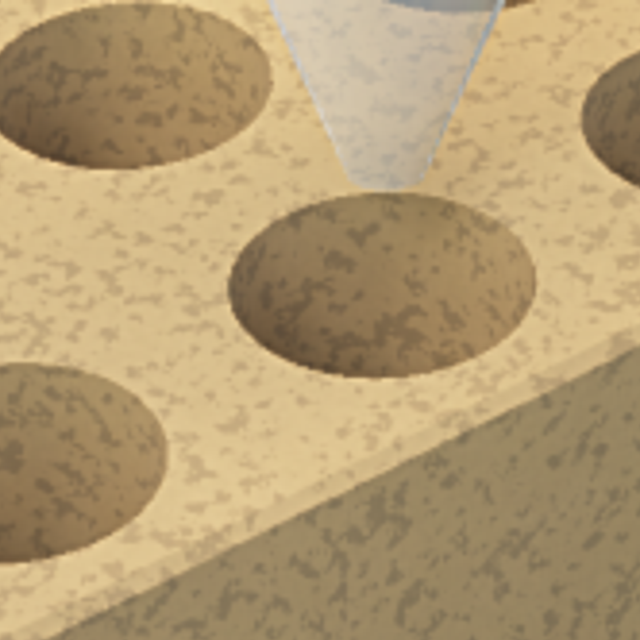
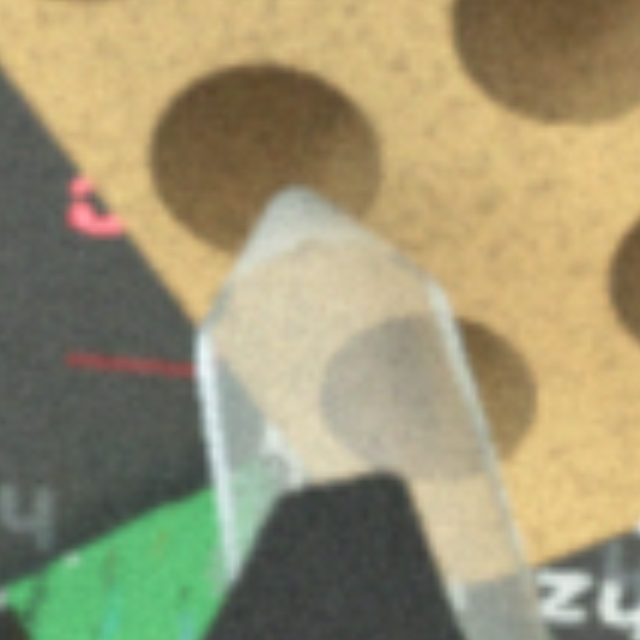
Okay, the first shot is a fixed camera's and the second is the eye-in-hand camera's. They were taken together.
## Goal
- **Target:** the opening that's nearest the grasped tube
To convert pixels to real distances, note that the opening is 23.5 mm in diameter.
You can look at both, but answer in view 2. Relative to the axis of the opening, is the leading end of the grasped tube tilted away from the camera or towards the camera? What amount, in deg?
towards, 1 degree

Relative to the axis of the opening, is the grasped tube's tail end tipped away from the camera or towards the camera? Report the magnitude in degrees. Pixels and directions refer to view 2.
away, 1 degree

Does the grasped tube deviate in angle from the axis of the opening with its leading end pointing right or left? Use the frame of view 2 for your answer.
left

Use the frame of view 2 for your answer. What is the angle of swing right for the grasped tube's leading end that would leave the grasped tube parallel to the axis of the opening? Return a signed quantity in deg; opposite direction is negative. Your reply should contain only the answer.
11

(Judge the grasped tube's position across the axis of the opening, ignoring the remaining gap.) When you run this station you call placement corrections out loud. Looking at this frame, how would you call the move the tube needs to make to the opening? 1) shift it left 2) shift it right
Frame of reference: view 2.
1

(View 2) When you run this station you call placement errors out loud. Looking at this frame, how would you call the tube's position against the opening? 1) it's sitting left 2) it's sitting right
2

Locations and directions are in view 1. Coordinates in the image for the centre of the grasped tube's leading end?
(385, 174)

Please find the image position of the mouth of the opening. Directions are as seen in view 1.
(382, 283)

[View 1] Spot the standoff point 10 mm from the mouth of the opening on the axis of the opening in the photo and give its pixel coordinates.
(379, 172)

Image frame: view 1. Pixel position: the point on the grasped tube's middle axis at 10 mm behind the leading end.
(386, 48)

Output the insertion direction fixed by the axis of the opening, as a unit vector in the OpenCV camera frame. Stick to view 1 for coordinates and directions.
[0.05, 0.68, 0.73]

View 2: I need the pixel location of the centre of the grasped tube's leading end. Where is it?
(296, 212)

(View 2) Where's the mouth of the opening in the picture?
(265, 165)

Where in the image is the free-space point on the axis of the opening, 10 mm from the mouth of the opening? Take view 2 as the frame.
(257, 220)

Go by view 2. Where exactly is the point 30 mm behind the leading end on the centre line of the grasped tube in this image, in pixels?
(342, 415)

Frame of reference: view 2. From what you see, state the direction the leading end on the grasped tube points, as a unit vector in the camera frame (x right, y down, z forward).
[-0.15, -0.59, 0.79]

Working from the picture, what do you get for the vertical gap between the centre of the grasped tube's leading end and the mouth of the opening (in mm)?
7.3 mm

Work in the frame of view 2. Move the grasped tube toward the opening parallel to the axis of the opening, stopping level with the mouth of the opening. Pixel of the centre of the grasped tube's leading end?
(300, 173)

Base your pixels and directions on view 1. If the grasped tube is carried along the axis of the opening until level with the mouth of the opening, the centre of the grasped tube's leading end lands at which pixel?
(387, 254)

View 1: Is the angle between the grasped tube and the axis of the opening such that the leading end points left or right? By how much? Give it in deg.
left, 1 degree
